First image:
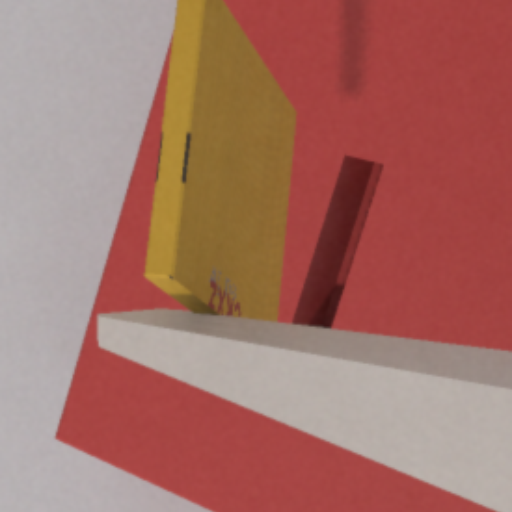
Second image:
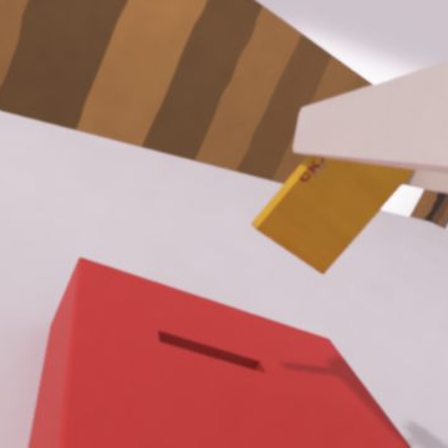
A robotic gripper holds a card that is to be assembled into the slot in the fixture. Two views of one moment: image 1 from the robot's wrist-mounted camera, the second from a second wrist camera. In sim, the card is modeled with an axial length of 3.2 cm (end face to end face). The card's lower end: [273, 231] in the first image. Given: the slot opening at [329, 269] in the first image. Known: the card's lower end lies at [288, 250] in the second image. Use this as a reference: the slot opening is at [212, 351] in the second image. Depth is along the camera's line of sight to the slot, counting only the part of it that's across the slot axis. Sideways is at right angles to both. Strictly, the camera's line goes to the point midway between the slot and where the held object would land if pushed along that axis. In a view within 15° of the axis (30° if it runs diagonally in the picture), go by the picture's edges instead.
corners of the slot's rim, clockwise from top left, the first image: [344, 154], [384, 164], [313, 383], [276, 369]
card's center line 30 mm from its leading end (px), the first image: [183, 131]
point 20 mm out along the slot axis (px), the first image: [271, 271]
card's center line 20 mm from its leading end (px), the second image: [351, 177]
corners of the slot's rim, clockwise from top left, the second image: [157, 330], [260, 361], [266, 373], [159, 341]
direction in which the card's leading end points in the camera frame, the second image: [-0.62, 0.78, 0.11]
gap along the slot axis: 28.1 mm
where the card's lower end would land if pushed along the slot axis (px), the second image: [232, 362]
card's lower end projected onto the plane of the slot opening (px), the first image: [356, 234]
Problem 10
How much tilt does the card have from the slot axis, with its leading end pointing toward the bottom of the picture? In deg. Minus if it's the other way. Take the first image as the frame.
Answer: +14
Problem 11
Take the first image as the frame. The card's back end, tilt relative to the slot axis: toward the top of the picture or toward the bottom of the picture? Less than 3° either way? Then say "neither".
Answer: up
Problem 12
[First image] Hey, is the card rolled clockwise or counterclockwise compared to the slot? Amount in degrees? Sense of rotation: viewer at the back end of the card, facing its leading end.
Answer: counterclockwise, 15°
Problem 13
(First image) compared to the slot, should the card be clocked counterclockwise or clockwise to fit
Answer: clockwise
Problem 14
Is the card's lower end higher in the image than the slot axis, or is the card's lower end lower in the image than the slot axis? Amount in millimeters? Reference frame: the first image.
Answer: higher, 3.9 mm
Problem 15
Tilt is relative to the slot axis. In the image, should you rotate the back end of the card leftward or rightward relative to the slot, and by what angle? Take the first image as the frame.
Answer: Leftward, 5°
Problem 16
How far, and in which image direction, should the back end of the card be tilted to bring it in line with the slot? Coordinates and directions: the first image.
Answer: 5° to the left
